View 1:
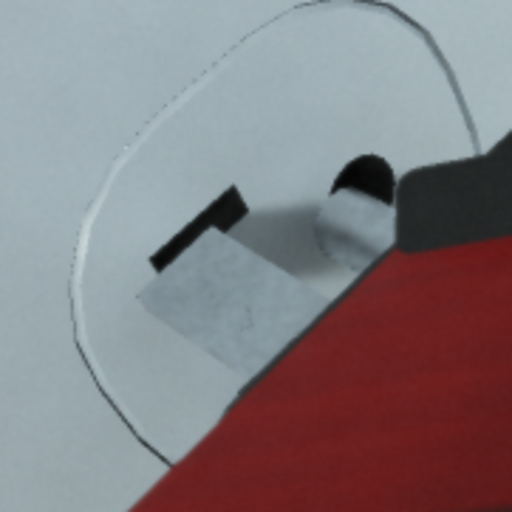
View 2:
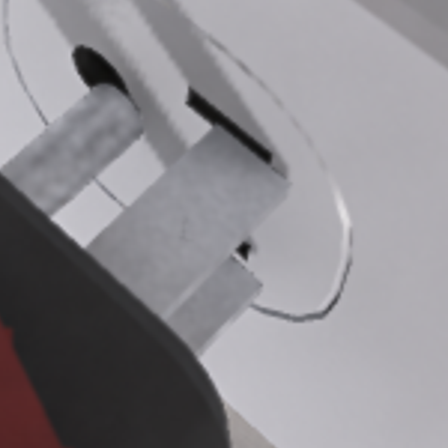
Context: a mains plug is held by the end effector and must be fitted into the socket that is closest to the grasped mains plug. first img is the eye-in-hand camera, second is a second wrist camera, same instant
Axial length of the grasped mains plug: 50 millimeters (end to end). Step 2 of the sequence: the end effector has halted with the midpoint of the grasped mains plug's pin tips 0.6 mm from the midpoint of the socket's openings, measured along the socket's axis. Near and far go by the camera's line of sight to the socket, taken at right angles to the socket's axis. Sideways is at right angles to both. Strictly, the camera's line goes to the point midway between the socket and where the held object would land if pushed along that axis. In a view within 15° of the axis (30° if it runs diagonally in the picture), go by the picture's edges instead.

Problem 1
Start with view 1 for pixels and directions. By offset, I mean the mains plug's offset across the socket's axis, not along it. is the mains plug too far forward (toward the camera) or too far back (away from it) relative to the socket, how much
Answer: too far forward, 1 mm
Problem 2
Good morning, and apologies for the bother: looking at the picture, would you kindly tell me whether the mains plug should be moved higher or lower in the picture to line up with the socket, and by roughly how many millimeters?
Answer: Higher, by 2 mm
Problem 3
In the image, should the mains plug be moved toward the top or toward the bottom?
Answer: Top
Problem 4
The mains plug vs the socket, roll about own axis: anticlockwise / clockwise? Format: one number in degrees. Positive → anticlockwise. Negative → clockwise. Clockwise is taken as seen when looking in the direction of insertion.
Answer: 1
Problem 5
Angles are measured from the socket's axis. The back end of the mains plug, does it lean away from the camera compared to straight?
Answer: Yes
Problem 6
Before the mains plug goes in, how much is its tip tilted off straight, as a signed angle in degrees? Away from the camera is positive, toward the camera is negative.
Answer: -4°
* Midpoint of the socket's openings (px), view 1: (299, 252)
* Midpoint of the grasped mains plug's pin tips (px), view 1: (274, 278)
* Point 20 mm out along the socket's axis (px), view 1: (508, 372)
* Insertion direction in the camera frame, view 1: [-0.69, -0.45, 0.56]
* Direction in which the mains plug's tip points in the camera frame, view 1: [-0.71, -0.48, 0.51]
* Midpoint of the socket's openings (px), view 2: (162, 128)
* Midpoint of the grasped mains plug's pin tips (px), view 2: (185, 160)
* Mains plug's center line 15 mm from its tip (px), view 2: (40, 295)
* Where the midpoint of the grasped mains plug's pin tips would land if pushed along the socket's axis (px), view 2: (190, 154)
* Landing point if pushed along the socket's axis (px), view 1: (269, 275)
